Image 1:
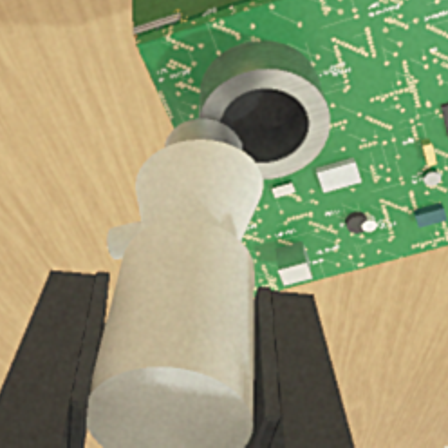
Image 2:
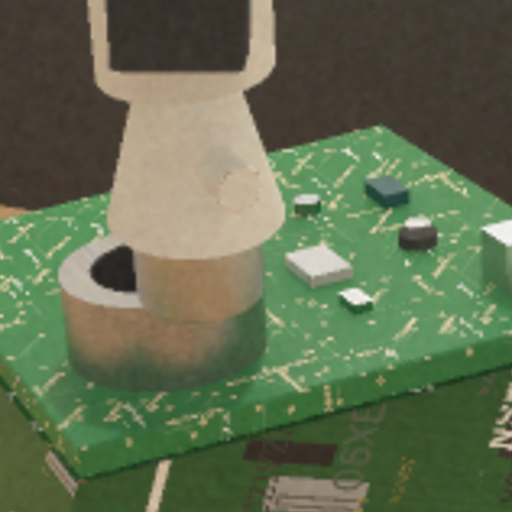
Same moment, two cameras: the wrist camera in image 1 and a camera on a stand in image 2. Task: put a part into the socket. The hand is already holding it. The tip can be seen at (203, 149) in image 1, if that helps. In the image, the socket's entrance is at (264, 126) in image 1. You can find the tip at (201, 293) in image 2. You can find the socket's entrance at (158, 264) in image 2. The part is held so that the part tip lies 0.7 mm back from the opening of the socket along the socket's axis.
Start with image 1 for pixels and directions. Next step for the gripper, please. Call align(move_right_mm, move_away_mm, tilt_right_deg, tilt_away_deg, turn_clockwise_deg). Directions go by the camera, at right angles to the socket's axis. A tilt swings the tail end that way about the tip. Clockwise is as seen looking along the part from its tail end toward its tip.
align(13.5, -4.6, 4, 0, 0)
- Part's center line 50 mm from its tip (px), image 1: (175, 365)
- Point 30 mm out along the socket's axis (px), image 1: (277, 228)
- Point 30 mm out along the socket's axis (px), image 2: (139, 60)
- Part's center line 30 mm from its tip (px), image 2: (186, 87)
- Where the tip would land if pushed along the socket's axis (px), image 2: (201, 298)
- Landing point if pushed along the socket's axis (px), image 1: (203, 147)

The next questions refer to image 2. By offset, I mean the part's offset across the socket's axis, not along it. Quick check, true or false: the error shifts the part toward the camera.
True

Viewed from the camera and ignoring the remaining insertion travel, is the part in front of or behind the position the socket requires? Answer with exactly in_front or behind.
in_front
